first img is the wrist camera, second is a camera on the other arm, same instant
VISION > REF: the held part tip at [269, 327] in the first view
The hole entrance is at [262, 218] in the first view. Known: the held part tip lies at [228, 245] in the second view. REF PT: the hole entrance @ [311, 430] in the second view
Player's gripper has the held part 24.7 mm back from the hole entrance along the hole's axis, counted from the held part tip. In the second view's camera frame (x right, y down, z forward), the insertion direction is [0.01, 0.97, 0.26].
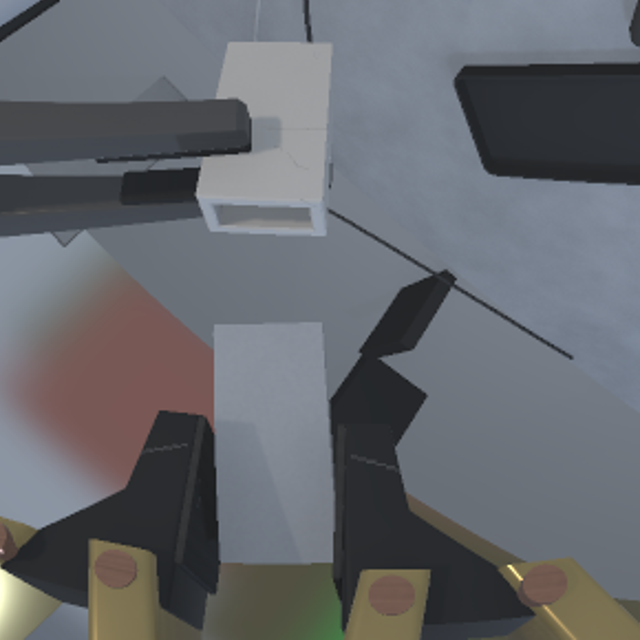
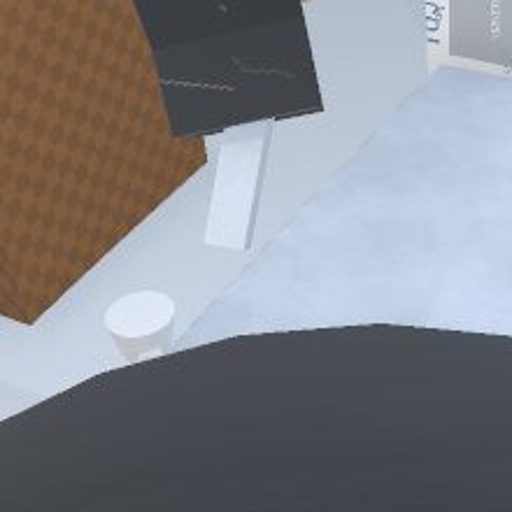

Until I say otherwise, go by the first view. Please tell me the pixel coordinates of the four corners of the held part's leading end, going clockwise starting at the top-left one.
[213, 324], [322, 321], [324, 329], [221, 331]
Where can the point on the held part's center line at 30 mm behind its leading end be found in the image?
[280, 541]
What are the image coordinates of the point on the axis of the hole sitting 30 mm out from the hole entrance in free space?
[244, 384]
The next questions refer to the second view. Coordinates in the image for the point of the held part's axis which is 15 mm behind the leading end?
[248, 138]
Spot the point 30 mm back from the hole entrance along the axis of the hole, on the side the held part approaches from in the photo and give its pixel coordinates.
[311, 209]
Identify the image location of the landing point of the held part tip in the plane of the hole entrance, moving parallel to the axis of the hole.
[231, 420]
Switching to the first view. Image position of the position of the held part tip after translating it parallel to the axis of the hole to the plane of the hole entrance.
[284, 182]
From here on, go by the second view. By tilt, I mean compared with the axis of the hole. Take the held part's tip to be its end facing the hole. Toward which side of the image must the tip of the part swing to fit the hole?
Right
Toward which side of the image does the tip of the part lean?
Left
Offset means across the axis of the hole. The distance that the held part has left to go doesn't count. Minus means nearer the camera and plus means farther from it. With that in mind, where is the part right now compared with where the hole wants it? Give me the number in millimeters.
+5.6 mm
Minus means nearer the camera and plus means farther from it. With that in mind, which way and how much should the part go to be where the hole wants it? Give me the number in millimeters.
-5.6 mm
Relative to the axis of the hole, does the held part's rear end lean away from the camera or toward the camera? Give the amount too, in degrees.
away, 4 degrees
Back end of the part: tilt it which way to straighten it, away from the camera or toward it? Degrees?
Toward the camera, 4°
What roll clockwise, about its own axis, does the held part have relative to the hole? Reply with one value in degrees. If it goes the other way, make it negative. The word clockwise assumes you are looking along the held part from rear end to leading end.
0
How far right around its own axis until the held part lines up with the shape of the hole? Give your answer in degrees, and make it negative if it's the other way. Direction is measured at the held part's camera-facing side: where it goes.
0
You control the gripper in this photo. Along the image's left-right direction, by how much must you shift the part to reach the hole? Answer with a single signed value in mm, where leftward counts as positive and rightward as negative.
-11.1 mm
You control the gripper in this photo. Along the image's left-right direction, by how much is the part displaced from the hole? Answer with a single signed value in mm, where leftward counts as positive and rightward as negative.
+11.1 mm
